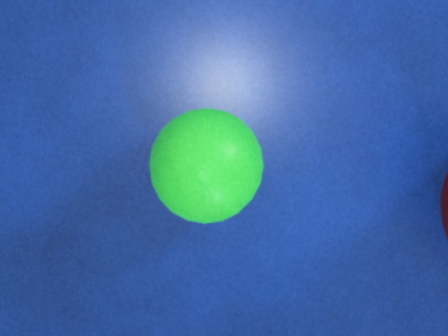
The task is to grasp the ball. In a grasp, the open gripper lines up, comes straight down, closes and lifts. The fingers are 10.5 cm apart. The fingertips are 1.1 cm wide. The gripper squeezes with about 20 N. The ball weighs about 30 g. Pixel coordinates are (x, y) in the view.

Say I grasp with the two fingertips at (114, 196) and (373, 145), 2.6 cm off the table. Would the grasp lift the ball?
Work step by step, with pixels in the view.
Way in: clear.
The fingers overlap it by 1.9 cm from their tips.
Width at the pads: 4.3 cm
Once gripped, the pads press on it about 10° from head-on.
Weight: about 30 g
Center of mass: (206, 164), 0.5 cm horizontally from the middle of where it's gripped
The pads can hold that.
Answer: Yes
